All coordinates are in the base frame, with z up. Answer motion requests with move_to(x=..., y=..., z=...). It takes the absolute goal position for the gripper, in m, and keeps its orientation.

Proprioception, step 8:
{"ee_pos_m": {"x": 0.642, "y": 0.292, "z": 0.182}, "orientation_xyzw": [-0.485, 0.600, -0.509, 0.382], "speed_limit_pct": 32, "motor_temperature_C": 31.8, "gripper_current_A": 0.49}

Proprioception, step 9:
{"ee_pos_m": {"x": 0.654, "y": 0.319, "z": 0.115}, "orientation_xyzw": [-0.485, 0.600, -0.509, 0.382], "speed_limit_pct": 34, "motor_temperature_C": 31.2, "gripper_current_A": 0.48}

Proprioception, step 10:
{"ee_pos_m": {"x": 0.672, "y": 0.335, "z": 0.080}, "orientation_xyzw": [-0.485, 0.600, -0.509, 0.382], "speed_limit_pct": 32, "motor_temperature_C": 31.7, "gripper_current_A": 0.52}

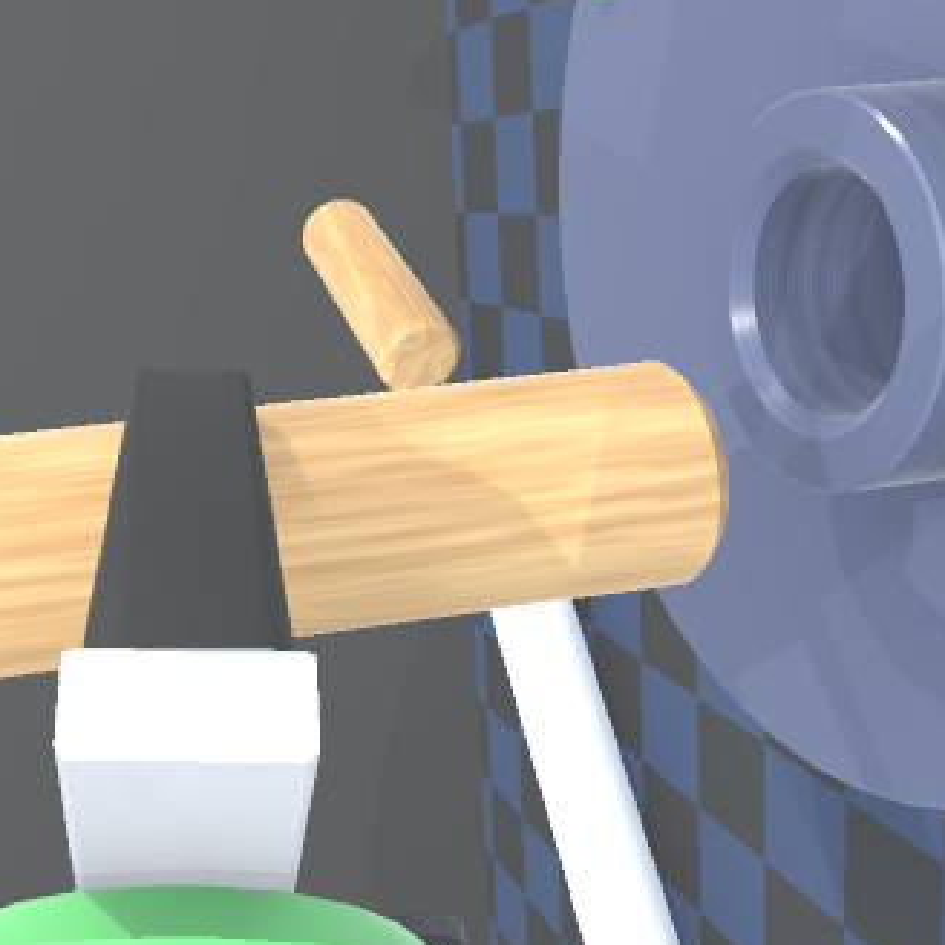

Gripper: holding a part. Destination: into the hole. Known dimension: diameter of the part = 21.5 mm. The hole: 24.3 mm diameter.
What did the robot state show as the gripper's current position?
{"x": 0.672, "y": 0.335, "z": 0.080}
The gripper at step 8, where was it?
{"x": 0.642, "y": 0.292, "z": 0.182}
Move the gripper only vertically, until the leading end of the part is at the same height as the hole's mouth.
move_to(x=0.672, y=0.335, z=0.067)
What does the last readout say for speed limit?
32%
